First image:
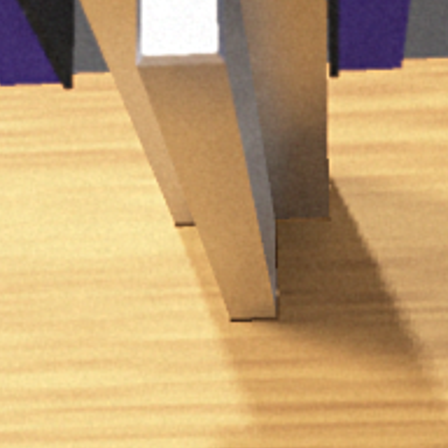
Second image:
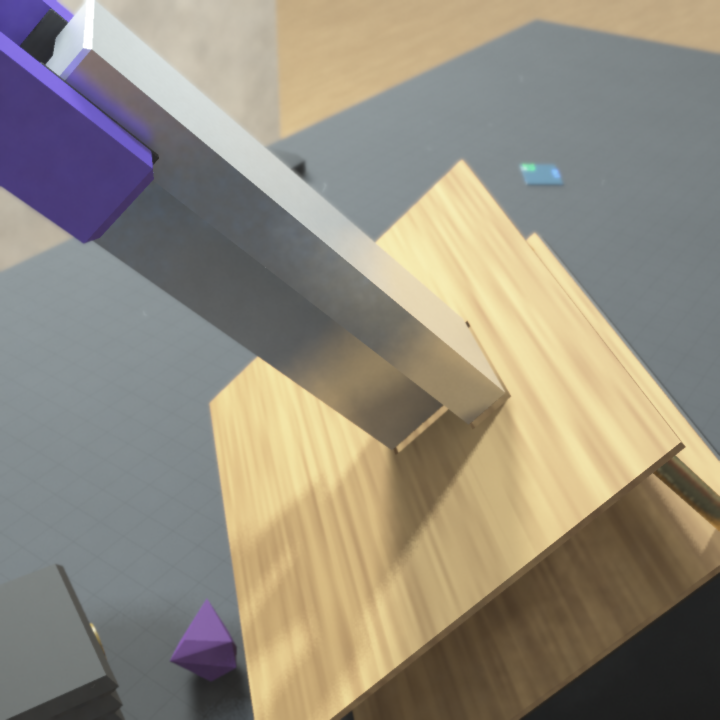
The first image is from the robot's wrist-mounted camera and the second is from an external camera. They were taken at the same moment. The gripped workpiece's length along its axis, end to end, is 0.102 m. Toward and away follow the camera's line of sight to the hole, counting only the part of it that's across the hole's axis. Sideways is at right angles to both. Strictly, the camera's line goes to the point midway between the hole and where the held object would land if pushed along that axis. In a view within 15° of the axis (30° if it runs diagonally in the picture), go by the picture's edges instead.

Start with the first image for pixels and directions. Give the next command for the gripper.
It's lined up and straight, so slide it straight in.

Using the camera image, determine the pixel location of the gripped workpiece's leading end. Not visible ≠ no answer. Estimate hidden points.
(252, 243)

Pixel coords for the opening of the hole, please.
(252, 244)

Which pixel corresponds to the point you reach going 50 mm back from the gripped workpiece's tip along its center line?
(227, 135)

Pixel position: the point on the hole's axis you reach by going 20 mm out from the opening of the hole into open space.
(244, 208)

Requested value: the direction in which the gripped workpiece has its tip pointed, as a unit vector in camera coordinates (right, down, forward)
[0.05, 0.22, 0.98]

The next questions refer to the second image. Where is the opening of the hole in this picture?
(438, 400)

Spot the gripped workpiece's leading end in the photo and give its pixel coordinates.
(436, 398)

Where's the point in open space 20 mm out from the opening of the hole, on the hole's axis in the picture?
(377, 352)

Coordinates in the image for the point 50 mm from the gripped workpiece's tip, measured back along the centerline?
(268, 268)

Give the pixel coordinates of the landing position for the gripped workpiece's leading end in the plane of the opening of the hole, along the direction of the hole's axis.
(438, 400)

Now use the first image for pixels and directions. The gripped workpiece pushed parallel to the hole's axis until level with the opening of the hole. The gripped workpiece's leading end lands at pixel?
(252, 244)
